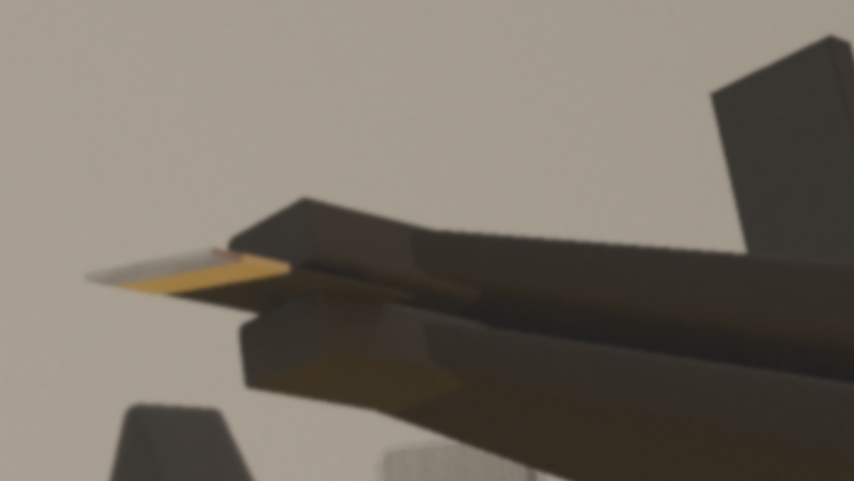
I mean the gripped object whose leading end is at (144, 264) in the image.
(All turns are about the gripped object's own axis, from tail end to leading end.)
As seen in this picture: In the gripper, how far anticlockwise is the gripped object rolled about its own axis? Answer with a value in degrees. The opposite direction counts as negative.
-14
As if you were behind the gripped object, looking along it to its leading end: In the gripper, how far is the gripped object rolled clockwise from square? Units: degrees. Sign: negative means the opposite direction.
-14
